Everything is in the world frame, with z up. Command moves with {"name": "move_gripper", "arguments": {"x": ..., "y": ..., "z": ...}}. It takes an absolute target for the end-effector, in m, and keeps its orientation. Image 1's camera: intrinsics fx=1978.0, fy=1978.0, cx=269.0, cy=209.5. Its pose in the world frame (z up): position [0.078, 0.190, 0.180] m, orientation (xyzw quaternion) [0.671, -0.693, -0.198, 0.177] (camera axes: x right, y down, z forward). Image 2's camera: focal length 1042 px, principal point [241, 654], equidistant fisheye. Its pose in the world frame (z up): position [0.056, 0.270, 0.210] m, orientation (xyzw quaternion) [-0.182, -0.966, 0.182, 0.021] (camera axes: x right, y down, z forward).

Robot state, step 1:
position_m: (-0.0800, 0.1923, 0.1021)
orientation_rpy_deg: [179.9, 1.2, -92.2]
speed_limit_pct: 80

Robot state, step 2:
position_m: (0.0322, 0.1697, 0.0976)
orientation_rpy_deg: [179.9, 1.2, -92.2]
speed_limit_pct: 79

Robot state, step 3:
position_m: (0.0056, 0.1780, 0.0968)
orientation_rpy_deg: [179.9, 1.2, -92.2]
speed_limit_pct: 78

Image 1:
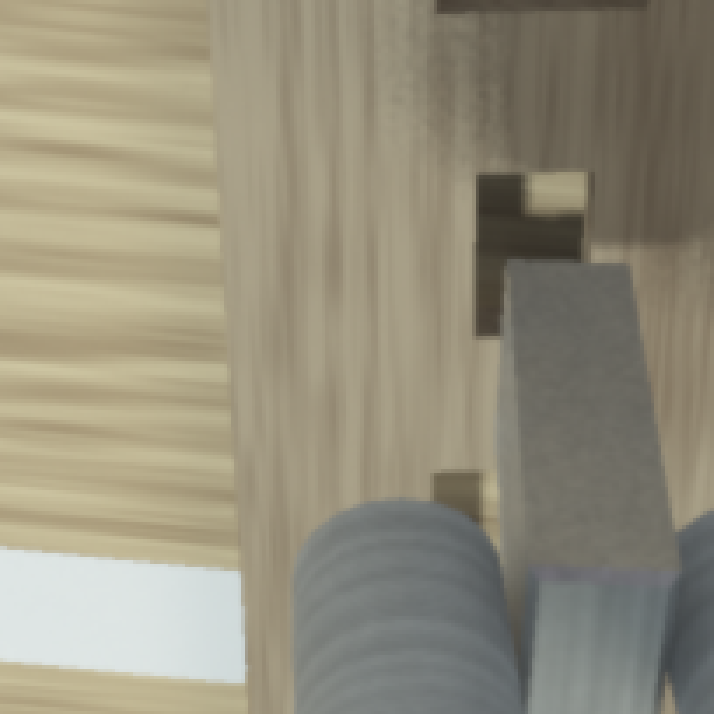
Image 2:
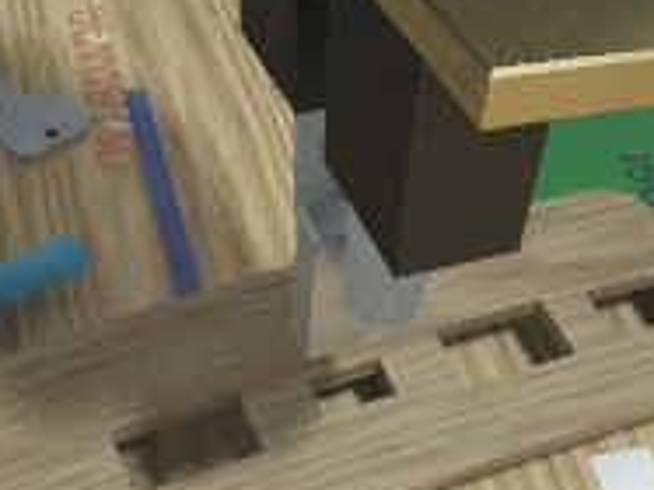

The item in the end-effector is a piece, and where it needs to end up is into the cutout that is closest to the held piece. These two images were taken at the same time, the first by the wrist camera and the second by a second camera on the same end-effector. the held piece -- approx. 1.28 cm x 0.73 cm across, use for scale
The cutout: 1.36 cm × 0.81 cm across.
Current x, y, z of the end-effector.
(0.0056, 0.1780, 0.0968)

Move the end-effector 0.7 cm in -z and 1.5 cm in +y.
{"name": "move_gripper", "arguments": {"x": 0.0056, "y": 0.1930, "z": 0.0898}}

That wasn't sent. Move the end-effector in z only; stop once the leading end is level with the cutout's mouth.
{"name": "move_gripper", "arguments": {"x": 0.0056, "y": 0.1780, "z": 0.0802}}
